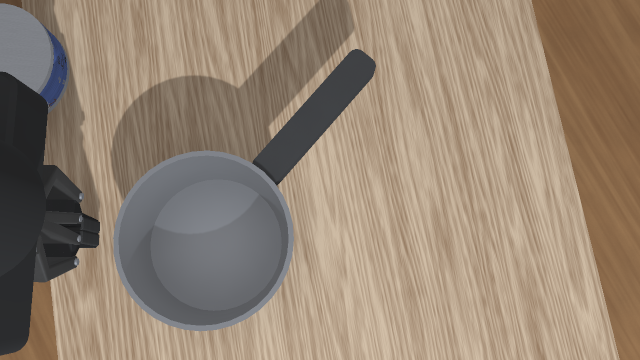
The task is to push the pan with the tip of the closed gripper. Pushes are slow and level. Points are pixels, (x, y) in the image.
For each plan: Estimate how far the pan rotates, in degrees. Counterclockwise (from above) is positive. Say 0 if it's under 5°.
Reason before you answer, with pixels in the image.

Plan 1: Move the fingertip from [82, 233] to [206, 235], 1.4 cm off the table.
Center of mass: [219, 233]
The line of the push goes through the center of mass.
That leaves almost no lever to turn it.
Answer: 0
